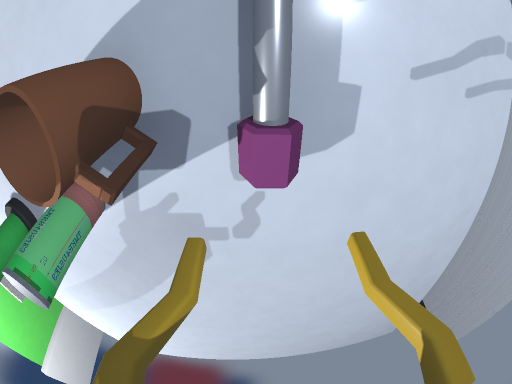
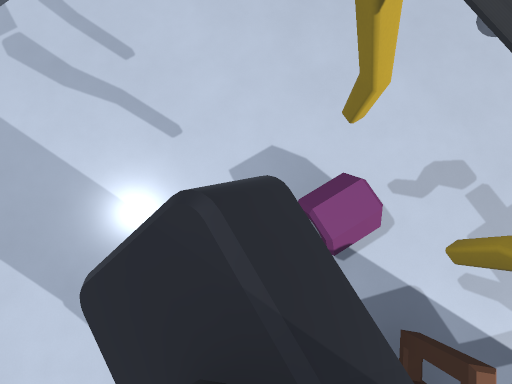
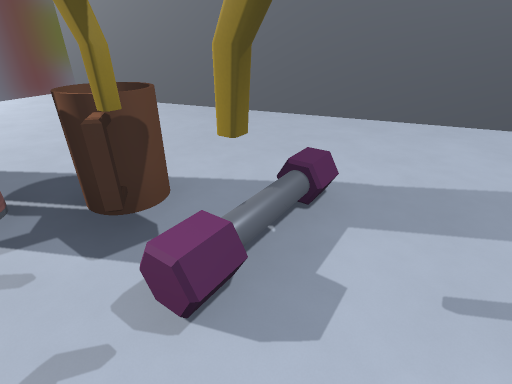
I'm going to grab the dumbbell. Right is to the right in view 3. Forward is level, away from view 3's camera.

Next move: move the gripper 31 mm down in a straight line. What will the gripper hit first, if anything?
Nothing
